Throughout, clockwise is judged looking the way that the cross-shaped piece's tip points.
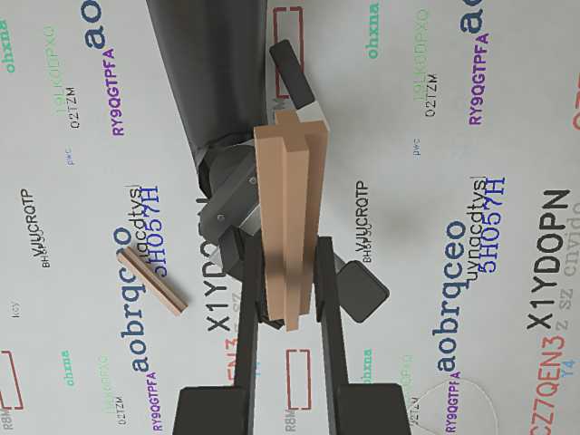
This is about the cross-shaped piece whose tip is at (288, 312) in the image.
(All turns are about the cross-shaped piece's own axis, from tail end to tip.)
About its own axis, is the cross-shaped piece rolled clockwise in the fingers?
No
